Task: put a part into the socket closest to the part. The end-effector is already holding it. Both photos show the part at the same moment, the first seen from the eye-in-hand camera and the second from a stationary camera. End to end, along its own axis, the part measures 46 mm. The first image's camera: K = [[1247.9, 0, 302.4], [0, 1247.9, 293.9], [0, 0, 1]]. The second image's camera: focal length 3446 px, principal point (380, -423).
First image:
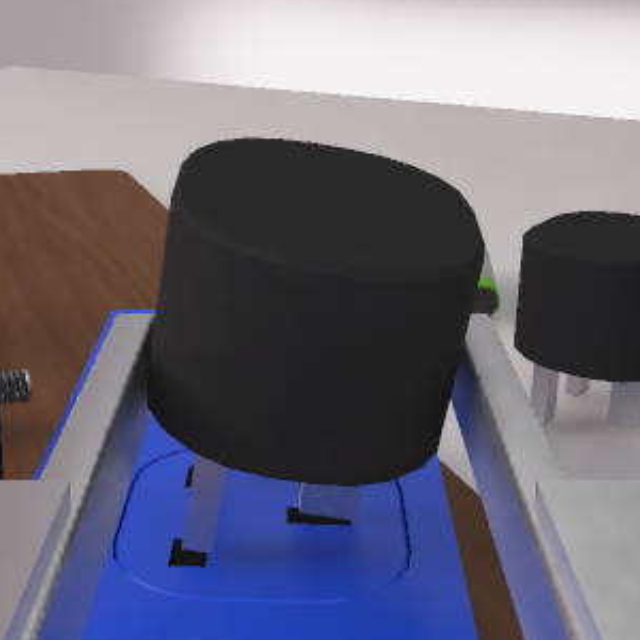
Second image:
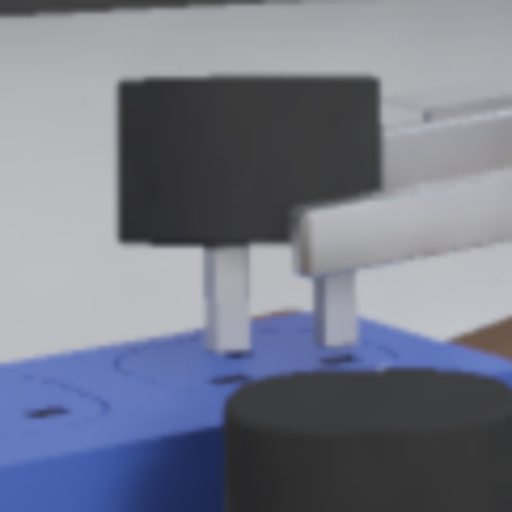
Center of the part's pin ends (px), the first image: (273, 503)
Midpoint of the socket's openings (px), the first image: (264, 514)
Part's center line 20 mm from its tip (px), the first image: (296, 377)
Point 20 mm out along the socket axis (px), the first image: (267, 381)
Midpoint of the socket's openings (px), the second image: (255, 359)
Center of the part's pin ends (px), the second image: (251, 348)
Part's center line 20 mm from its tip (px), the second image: (250, 228)
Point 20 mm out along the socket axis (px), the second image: (252, 242)
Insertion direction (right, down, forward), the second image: [0.02, 1.00, 0.01]
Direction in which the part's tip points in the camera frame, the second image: [0.02, 0.99, -0.16]
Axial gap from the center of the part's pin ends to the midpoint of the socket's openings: 2 mm
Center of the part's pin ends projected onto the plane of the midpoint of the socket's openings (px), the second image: (251, 358)
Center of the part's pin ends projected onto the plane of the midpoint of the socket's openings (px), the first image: (272, 514)

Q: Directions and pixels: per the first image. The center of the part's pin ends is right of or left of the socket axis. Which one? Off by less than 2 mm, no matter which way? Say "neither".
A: neither

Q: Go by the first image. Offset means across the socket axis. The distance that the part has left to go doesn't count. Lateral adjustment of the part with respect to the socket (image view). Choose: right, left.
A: Left

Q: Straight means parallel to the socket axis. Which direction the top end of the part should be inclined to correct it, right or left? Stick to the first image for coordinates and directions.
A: It should be inclined to the left.

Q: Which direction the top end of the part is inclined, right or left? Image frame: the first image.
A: It is inclined to the right.

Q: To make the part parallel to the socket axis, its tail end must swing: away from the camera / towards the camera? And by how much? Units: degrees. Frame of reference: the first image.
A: 6 deg away

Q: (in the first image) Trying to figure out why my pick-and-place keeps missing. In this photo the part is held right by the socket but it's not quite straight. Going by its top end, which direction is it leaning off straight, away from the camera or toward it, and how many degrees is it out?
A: Toward the camera, 6°

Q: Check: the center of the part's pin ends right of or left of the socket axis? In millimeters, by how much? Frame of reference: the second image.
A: 1 mm left
